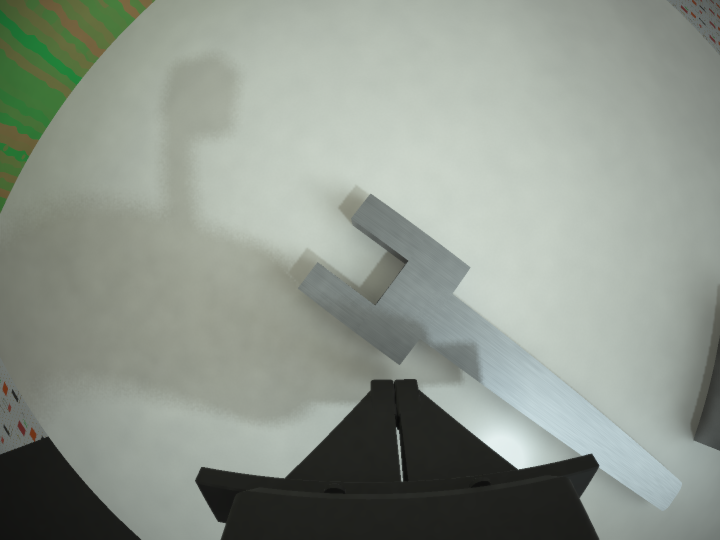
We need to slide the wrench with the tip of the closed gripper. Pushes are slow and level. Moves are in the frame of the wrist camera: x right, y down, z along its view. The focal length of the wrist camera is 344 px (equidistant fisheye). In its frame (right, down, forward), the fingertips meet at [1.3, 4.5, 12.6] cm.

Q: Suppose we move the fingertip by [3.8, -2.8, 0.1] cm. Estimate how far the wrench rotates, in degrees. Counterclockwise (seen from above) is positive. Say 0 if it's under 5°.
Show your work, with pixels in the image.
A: The push goes from [393, 387] to [489, 313].
In the image, it goes mostly right.
The center of mass is at [546, 401].
The push's line passes above the center of mass.
Pushing right, above the center of mass, turns it clockwise.
Answer: -13

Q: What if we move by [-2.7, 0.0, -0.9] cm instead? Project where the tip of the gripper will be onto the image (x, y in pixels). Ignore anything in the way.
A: [321, 395]

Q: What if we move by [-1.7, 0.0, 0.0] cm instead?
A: [347, 387]
